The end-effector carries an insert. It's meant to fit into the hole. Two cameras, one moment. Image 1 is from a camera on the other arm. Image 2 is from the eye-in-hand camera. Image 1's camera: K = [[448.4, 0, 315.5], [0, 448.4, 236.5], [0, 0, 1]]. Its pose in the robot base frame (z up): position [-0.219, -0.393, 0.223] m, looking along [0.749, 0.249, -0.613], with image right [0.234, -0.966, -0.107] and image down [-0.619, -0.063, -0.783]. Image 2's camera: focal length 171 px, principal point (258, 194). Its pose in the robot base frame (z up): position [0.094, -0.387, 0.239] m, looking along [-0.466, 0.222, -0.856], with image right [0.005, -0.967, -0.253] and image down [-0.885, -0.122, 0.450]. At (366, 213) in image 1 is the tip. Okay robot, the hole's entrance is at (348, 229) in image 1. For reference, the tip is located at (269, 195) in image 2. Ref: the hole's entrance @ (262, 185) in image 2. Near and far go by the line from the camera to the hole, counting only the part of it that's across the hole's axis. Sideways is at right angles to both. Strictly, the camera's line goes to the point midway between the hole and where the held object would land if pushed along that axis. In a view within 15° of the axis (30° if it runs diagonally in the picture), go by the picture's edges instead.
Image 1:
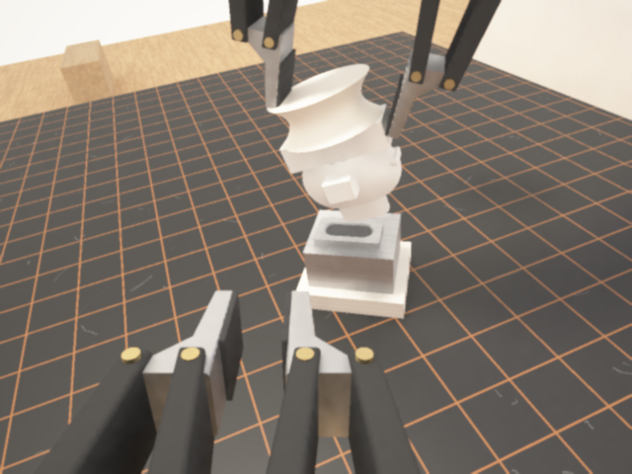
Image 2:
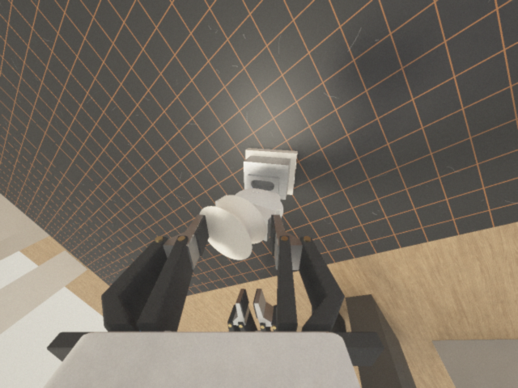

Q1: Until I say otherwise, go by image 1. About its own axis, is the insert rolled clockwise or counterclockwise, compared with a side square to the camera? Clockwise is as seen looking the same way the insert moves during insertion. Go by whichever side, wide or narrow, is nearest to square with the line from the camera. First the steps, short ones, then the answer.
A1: Across its tip, its midline runs from (345, 218) to (388, 209)
Square to the camera, that would run from (345, 222) to (388, 205)
So it's rolled about 21° clockwise
Answer: clockwise

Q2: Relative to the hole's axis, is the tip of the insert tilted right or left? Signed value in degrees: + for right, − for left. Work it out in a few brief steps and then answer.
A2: Tip at (366, 213)
50 mm back along its center line: (337, 140)
If it were straight, that would be at (363, 137)
The difference has a component of 25.9 px left
At about 1.86 px/mm, that's 25.9 / 1.86 = 13.9 mm
Its back end leans asin(13.9 / 50) = 16° that way, so its tip points right
Answer: 16

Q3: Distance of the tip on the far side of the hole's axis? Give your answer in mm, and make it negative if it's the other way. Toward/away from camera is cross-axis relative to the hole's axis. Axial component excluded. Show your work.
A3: Image 1: tip at (366, 213), hole at (348, 229)
Image 2: tip at (269, 195), hole at (262, 185)
Let g be the gap along the axis, d the offset away from image 1's camera, and s the offset to the right in image 1
s ≈ 11.6 mm
In image 1 it looks 8.5 mm out along the axis: 0.8 g + 0.61 d - 0.02 s = 8.5
In image 2 it looks 5.8 mm out along the axis: 0.47 g - 0.7 d - 0.54 s = 5.8
Solving: g = 15.9 mm, d = -6.6 mm
Answer: -6.6

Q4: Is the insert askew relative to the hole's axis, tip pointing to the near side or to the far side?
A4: near side

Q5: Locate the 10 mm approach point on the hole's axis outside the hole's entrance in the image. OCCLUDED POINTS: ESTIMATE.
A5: (347, 216)

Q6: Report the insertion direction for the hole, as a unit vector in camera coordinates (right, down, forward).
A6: [0.11, 0.78, 0.61]

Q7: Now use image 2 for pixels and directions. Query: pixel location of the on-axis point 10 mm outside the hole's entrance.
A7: (260, 189)

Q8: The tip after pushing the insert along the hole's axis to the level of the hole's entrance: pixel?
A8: (272, 189)

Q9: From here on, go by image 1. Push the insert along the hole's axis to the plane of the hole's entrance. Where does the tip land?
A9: (367, 234)

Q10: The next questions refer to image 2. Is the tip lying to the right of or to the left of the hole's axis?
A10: right
